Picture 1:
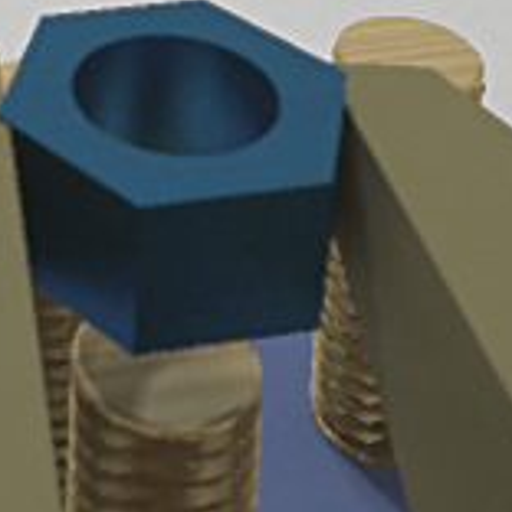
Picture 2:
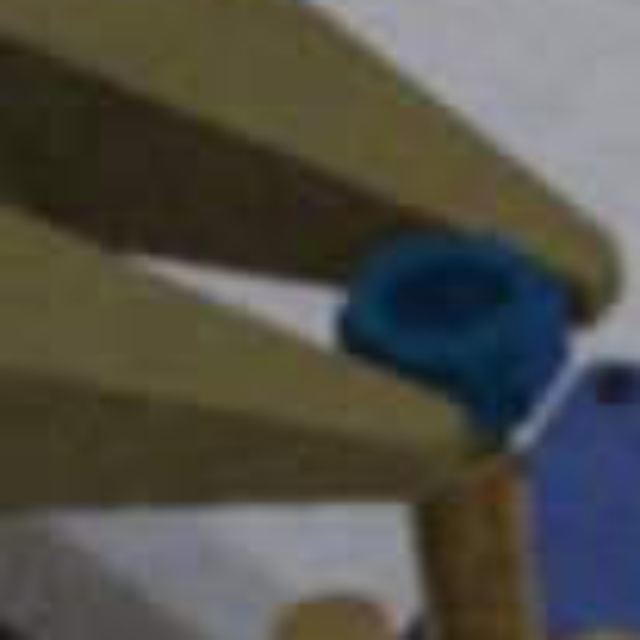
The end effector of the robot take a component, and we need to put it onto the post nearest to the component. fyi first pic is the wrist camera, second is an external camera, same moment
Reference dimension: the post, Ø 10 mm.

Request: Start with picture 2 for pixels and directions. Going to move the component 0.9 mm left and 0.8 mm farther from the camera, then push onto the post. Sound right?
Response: Yes. It's already straight, so go ahead.
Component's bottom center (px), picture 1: [167, 236]
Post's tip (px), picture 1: [166, 355]
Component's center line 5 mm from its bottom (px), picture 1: [171, 152]
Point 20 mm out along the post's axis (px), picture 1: [179, 13]
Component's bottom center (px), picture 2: [460, 381]
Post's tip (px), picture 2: [457, 440]
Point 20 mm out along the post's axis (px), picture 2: [429, 239]
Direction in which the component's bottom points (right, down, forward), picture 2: [0.02, 0.82, 0.58]
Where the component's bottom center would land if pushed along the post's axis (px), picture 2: [468, 444]
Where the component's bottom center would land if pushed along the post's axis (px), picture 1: [163, 339]
